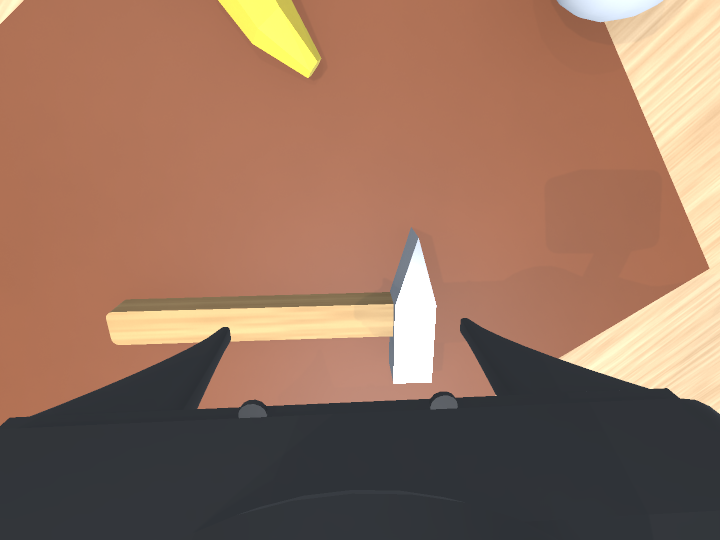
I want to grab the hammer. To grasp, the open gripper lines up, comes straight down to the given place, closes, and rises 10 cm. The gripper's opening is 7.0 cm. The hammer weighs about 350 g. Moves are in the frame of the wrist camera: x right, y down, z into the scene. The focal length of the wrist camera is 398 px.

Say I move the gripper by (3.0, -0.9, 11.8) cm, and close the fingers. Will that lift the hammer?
Yes

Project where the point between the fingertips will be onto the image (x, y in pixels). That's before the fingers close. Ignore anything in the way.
(403, 285)

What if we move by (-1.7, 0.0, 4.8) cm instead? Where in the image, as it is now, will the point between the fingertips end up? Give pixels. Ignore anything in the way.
(310, 311)

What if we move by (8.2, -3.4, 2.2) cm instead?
(577, 226)

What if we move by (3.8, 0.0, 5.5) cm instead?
(436, 310)

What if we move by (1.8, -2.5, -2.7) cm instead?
(418, 240)
